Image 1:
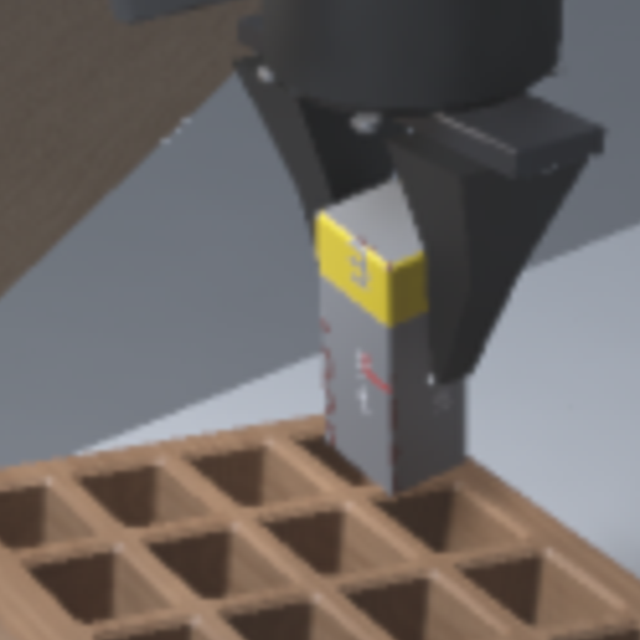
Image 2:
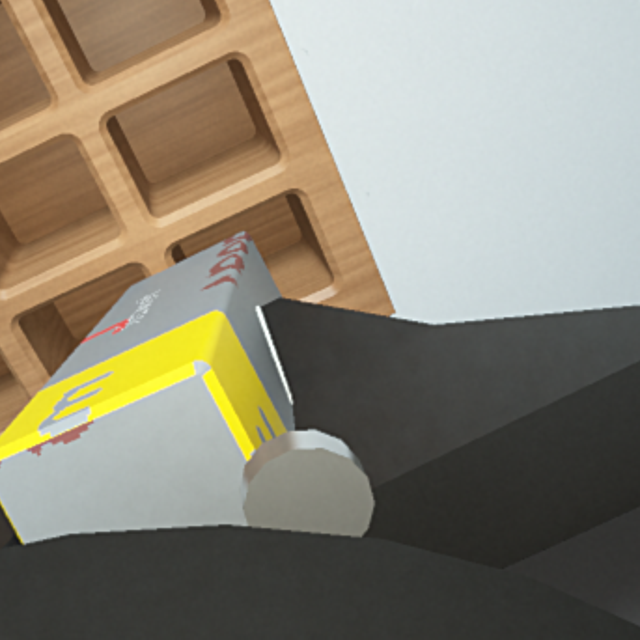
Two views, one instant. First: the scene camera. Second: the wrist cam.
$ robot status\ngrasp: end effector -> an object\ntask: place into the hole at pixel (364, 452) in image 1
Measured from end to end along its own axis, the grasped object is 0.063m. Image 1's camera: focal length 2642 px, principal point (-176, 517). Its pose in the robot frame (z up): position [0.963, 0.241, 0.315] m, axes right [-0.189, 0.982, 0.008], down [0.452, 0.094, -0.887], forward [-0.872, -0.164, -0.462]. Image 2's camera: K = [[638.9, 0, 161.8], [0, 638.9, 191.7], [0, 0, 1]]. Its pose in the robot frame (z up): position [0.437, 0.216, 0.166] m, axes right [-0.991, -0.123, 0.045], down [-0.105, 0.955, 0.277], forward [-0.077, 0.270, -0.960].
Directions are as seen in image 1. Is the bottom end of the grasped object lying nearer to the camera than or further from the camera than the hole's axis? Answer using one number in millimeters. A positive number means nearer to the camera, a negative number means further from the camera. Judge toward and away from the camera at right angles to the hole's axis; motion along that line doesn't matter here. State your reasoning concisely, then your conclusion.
Image 1: tip at (395, 451), hole at (364, 452)
Image 2: tip at (210, 305), hole at (254, 269)
Let g be the gap along the axis, d the offset away from image 1's camera, and s the offset to the right in image 1
s ≈ 6.7 mm
In image 1 it looks 0.9 mm out along the axis: 0.9 g + 0.43 d = 0.9
In image 2 it looks -10.5 mm across the axis (right is positive): 0.82 d - 0.57 s = -10.5
Solving: g = 4.9 mm, d = -8.1 mm
Final answer: 8.1

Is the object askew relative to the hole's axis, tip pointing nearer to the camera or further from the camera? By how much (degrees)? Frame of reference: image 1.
15° further

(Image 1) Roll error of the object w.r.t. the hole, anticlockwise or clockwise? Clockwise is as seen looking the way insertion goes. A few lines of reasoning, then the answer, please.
Across its tip, its midline runs from (360, 467) to (430, 435)
Matched to the hole, that would run from (359, 466) to (431, 437)
So it's rolled about 4° anticlockwise
Final answer: Anticlockwise
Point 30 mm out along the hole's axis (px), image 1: (378, 332)
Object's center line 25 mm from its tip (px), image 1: (394, 364)
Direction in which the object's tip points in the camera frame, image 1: [0.15, 0.75, 0.64]
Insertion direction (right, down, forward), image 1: [-0.01, 0.89, 0.46]
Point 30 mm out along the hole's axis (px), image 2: (291, 347)
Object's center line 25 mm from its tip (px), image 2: (191, 355)
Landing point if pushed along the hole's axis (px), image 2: (207, 294)
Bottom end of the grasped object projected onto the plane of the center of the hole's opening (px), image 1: (393, 471)

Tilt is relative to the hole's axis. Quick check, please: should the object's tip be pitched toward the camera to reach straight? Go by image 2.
Yes
